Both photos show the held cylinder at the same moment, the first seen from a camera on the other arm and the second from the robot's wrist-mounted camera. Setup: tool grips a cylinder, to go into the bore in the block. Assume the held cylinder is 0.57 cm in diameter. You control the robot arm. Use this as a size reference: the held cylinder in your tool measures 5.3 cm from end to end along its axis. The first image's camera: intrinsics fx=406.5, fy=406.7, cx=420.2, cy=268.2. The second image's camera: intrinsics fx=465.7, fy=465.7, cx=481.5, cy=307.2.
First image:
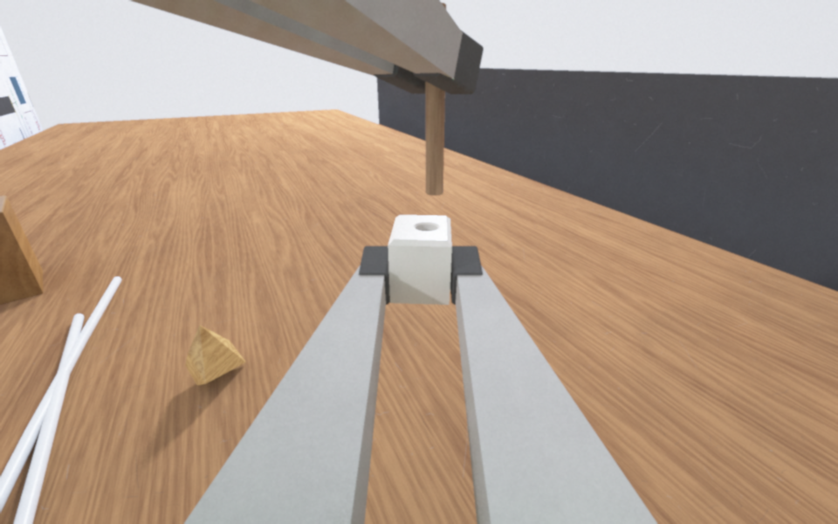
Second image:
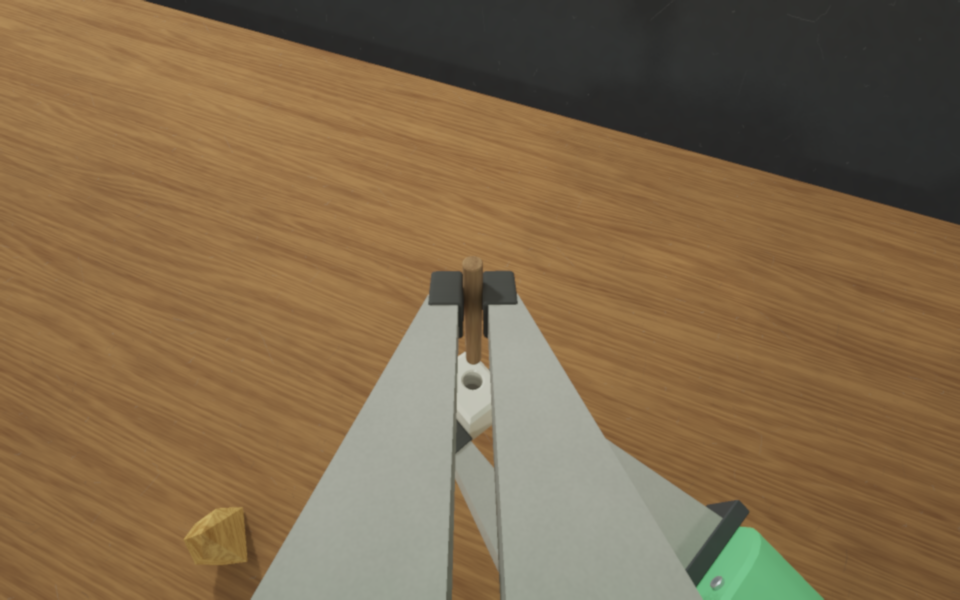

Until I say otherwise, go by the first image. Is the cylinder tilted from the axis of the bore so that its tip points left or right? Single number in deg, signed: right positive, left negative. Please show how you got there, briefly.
Tip at [434, 193]
30 mm back along its center line: [435, 94]
If it were straight, that would be at [436, 94]
The difference has a component of 1.3 px left
At about 3.39 px/mm, that's 1.3 / 3.39 = 0.4 mm
Its rear end leans asin(0.4 / 30) = 1° that way, so its tip points right
=> 1

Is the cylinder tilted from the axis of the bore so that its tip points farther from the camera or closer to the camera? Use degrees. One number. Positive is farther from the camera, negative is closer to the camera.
-3

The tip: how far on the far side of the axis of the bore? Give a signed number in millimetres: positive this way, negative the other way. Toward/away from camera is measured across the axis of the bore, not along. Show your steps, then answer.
The first image: tip at [434, 193], bore at [426, 226]
The second image: tip at [473, 358], bore at [472, 380]
Let g be the gap along the axis, d the offset away from the first image's camera, and s the offset to the right in the first image
s ≈ 2.3 mm
In the first image it looks 10.6 mm out along the axis: 0.93 g + 0.37 d = 10.6
In the second image it looks -0.4 mm across the axis (right is positive): -0.7 d + 0.72 s = -0.4
Solving: g = 10.2 mm, d = 2.9 mm
=> 2.9
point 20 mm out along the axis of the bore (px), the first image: [427, 166]
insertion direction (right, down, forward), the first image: [-0.01, 0.89, 0.46]
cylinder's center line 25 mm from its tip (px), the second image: [473, 319]
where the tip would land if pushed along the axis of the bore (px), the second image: [472, 371]
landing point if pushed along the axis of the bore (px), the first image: [433, 223]

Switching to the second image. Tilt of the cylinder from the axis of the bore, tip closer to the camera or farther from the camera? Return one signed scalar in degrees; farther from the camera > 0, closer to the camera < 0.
-1

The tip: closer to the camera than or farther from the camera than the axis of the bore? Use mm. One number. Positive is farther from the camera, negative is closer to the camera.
3.7

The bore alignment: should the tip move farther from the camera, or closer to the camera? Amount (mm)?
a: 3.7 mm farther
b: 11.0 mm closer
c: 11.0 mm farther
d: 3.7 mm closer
d
